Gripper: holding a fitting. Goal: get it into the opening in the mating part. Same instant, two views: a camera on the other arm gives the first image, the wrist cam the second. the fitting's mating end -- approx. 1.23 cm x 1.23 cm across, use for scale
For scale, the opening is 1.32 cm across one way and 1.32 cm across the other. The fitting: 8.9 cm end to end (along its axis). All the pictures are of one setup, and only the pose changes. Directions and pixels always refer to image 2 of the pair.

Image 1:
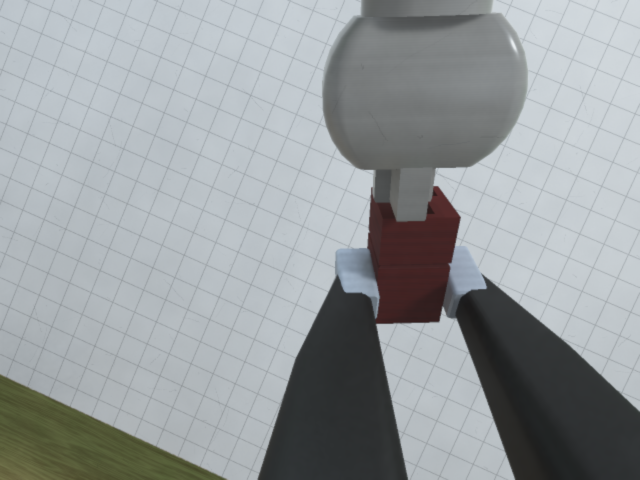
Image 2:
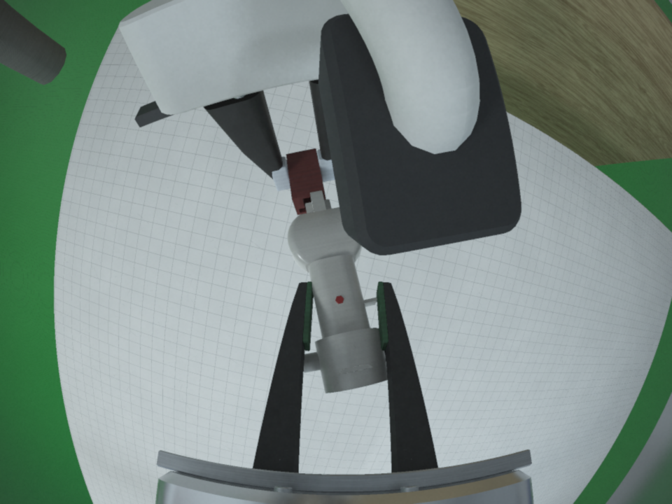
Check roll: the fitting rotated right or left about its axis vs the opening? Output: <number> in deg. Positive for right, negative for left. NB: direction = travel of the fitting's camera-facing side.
2
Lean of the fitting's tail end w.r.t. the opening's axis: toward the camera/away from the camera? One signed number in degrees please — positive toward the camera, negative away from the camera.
0
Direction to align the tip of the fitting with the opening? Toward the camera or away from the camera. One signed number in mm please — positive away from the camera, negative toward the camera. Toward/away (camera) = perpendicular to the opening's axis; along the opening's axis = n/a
8.6

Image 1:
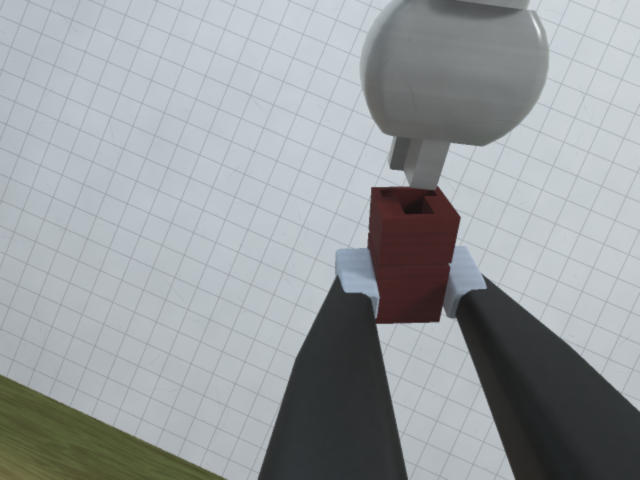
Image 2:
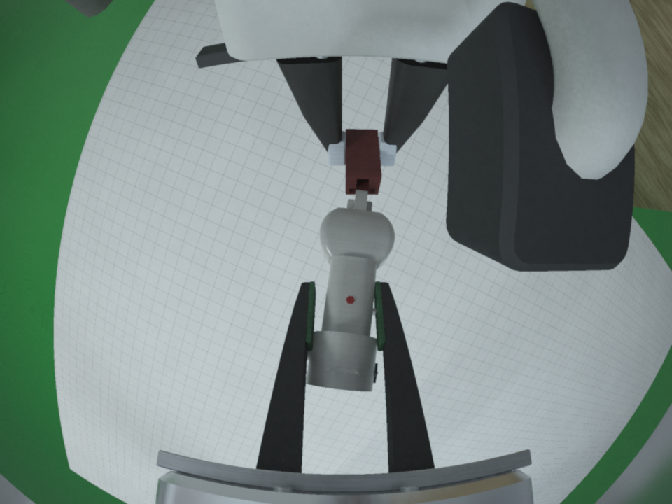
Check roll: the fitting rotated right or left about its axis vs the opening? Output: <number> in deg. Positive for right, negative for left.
2
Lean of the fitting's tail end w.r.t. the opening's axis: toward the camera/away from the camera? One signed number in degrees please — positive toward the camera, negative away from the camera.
4
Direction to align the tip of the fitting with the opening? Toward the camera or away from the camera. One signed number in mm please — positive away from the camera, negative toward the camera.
-2.5

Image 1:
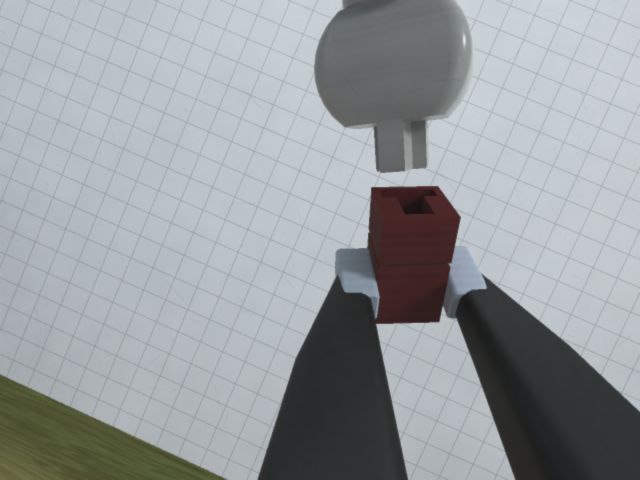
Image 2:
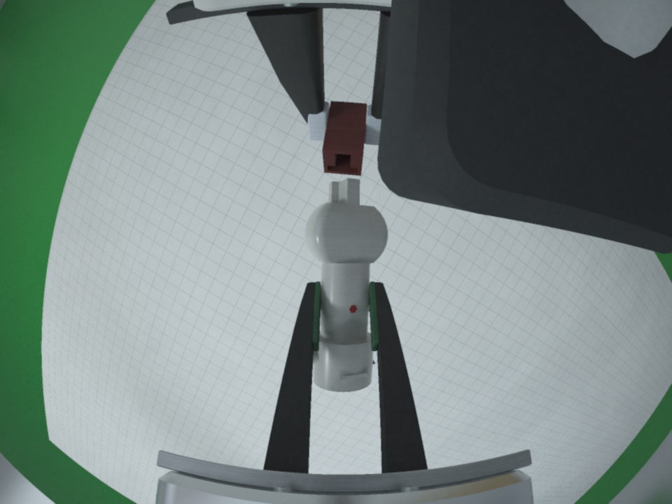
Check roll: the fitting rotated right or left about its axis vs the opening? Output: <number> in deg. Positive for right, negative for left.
25
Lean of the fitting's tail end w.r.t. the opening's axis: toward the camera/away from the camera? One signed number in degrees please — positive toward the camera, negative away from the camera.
-20
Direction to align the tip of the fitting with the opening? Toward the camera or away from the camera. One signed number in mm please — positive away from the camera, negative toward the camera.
-5.2

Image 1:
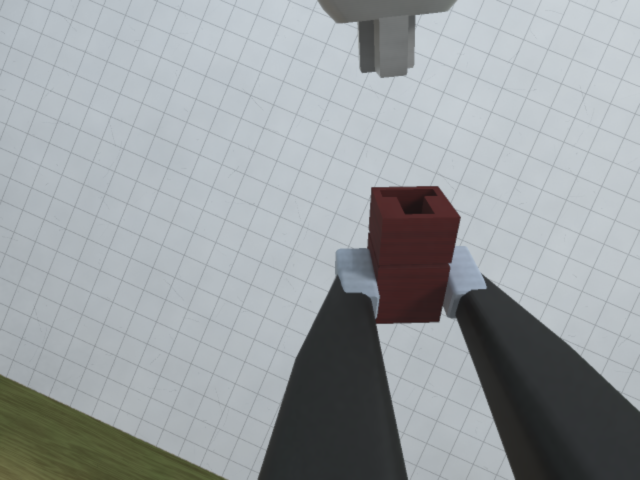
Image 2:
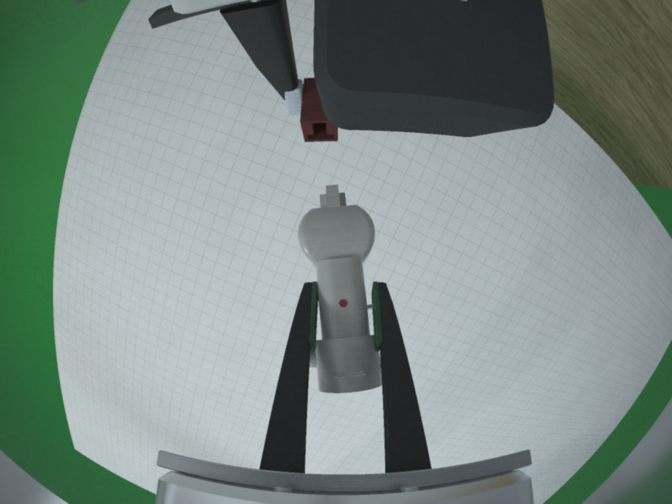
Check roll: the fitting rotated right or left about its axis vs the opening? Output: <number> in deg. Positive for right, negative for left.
2
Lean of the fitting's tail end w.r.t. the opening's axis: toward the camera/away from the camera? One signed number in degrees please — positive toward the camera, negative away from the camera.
1
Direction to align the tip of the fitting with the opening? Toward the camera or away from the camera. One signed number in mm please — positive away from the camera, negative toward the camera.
-12.1

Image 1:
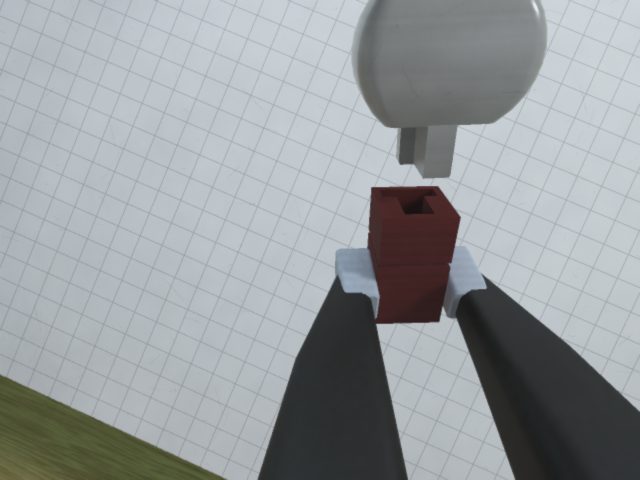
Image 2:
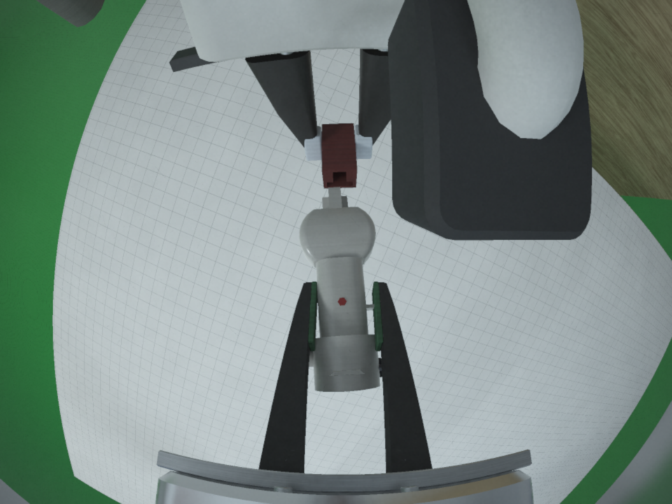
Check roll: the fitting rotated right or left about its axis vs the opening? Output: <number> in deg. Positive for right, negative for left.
1
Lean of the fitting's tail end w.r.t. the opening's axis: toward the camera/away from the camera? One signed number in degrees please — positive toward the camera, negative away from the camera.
0
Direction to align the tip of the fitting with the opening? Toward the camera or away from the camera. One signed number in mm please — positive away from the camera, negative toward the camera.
-0.6

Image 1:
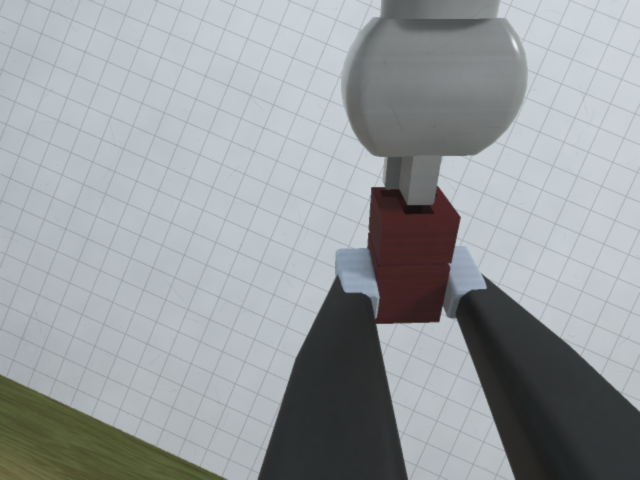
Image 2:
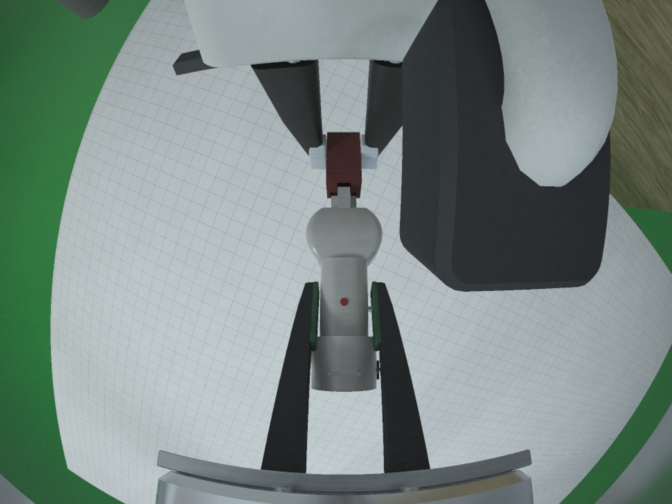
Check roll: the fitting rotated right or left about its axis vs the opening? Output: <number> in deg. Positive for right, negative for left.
0
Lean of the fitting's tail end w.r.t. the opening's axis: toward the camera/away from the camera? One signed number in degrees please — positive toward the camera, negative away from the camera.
0
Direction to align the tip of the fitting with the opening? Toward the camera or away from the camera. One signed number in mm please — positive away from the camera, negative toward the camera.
0.0
